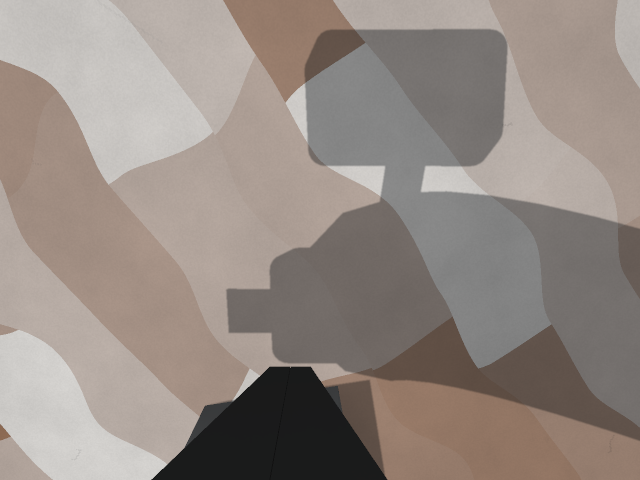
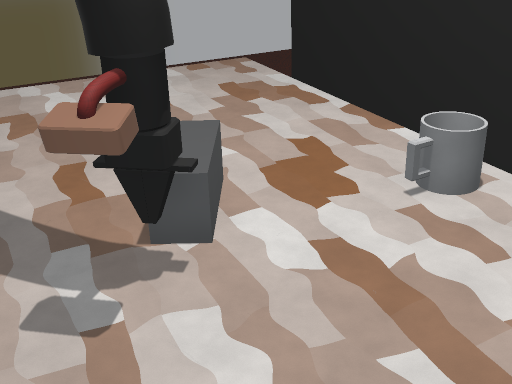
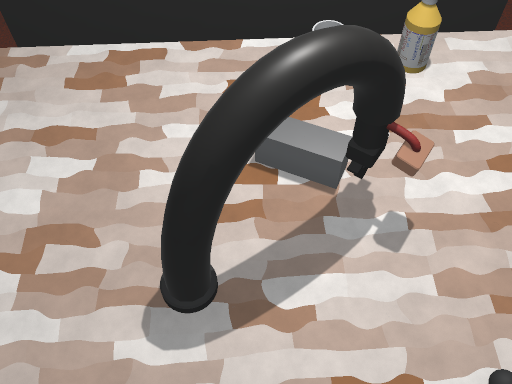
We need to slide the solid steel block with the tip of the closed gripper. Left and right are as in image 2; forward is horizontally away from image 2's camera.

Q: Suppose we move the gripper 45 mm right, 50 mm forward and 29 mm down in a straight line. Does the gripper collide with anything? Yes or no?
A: Yes
